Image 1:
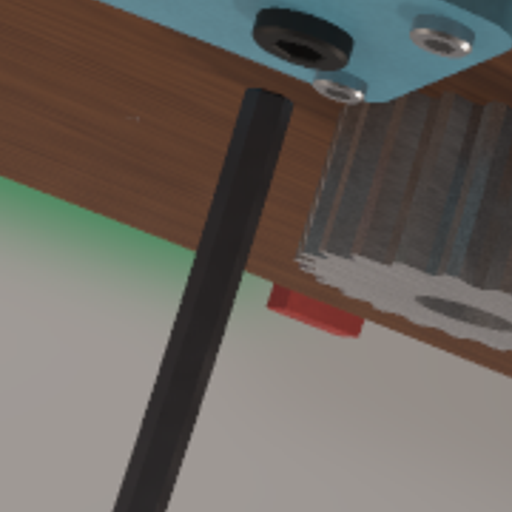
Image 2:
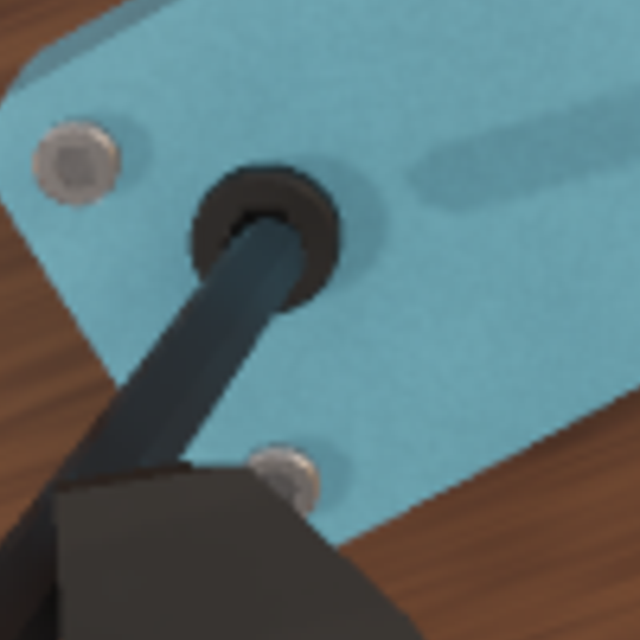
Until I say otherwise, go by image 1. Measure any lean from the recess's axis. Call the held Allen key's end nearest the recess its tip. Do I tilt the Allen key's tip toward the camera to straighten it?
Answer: No.

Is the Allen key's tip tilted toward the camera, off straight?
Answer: Yes.

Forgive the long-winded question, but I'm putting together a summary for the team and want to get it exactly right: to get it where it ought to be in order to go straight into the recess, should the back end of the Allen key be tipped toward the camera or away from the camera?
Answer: Toward

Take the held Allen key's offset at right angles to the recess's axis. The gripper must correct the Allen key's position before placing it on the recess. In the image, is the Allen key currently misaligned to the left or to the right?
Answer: To the left

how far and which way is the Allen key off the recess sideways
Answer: 1.3 mm left

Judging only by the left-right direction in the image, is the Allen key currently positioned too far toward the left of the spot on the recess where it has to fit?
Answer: Yes
